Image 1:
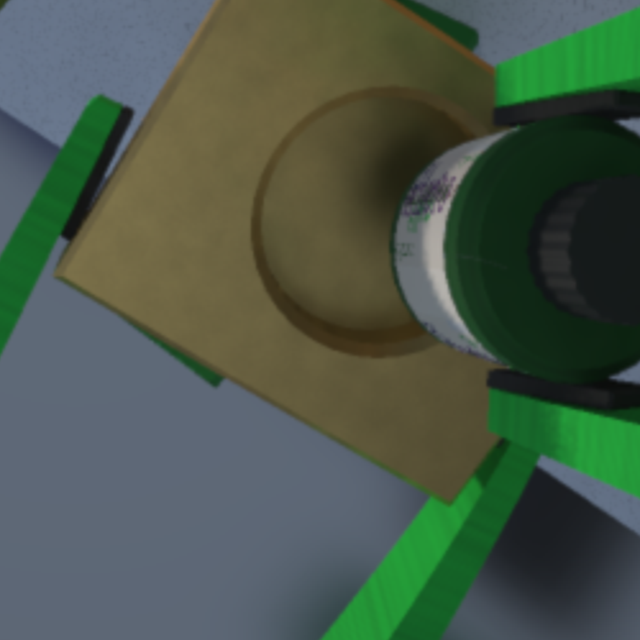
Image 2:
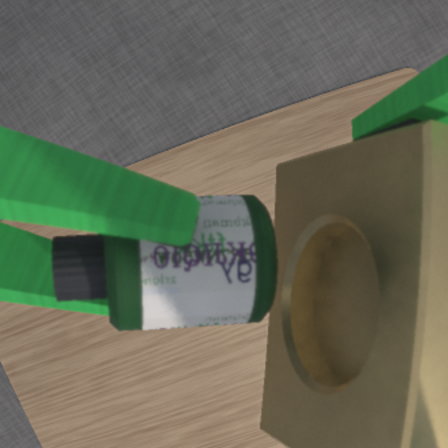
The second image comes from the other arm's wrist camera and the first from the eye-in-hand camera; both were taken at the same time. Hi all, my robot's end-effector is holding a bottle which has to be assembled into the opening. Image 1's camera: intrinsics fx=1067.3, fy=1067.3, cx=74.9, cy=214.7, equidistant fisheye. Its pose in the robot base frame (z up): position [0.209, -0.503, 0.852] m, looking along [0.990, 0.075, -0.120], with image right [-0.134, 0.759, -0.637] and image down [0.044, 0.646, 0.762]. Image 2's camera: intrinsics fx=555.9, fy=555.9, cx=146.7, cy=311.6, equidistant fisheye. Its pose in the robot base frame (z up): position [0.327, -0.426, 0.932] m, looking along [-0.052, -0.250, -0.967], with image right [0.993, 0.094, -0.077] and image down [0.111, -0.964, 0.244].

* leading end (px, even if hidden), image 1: [487, 247]
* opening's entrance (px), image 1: [388, 225]
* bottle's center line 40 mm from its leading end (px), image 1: [598, 249]
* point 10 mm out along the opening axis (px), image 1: [402, 239]
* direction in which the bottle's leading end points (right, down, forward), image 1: [0.06, 0.02, 1.00]
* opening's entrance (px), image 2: [324, 304]
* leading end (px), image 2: [261, 258]
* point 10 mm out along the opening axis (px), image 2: [288, 303]
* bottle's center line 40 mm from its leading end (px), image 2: [94, 266]
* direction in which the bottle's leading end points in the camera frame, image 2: [1.00, -0.06, 0.05]
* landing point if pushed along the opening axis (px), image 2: [313, 262]
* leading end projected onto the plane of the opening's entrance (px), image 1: [459, 226]
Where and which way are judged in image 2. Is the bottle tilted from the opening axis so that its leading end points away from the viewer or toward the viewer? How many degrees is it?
toward, 11.6 degrees
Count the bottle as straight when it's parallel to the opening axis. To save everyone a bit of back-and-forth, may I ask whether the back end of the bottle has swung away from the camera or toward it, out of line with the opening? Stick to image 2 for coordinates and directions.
Away
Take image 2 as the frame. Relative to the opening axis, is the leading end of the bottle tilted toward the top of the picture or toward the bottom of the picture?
up
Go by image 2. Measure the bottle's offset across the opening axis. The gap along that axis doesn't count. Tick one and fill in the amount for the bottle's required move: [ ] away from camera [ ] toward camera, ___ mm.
Toward camera, 5.9 mm
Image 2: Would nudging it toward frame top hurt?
Yes
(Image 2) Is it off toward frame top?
Yes
